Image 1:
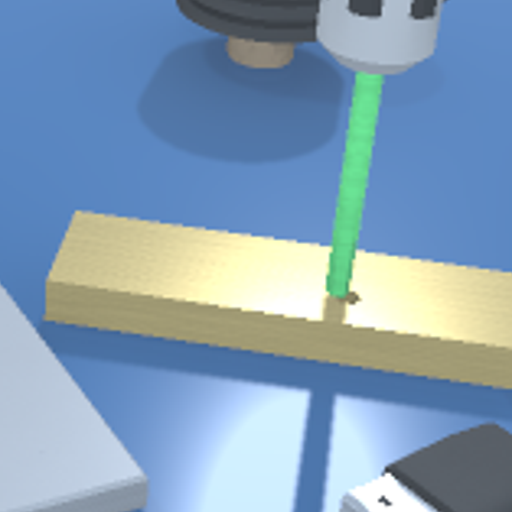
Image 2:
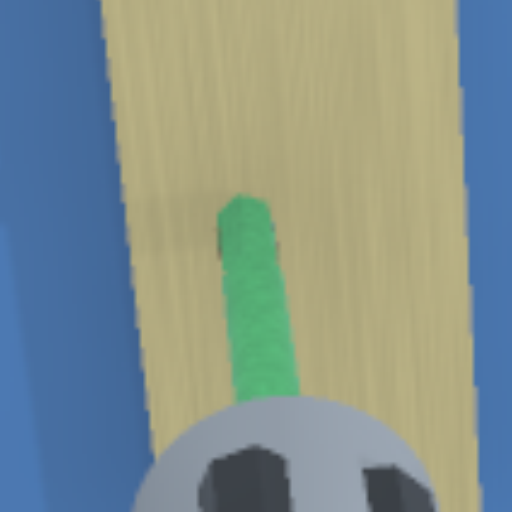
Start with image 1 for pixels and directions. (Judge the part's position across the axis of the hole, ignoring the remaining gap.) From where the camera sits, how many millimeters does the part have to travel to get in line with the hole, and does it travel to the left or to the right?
2 mm, to the right
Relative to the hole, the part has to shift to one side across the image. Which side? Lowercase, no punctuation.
right
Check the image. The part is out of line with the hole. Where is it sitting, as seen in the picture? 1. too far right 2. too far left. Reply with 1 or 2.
2
